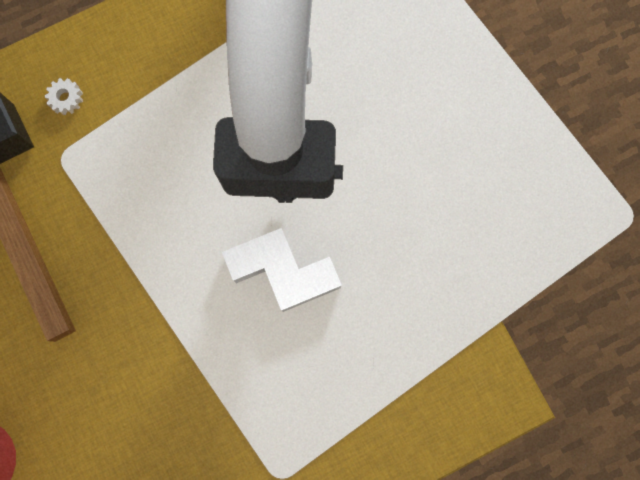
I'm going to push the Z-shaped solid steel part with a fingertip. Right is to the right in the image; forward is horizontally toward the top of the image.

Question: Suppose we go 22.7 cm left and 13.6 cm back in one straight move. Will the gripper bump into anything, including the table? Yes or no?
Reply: Yes
